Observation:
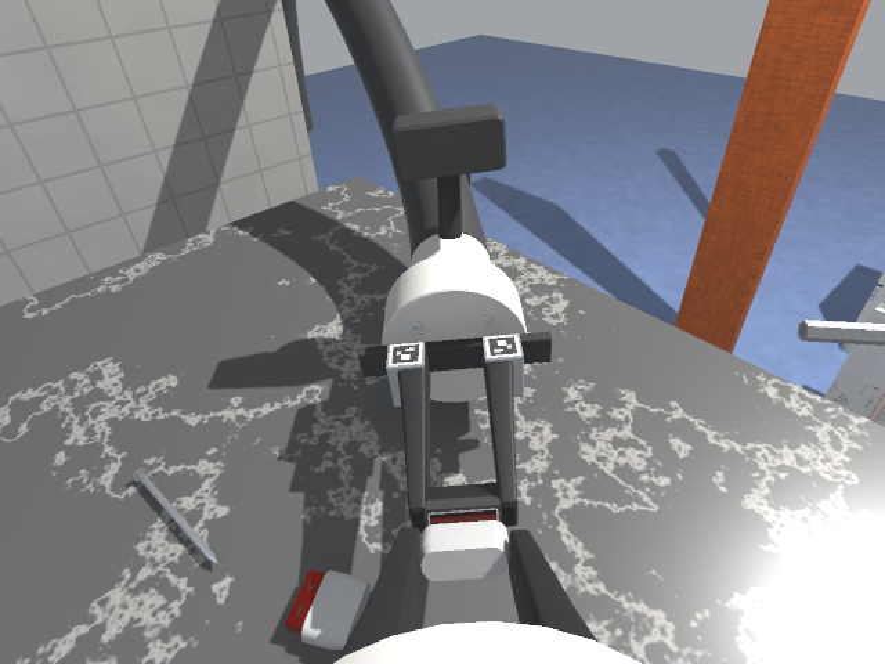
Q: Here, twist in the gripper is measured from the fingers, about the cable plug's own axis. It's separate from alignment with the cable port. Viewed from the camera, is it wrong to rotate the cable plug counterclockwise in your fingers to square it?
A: Yes
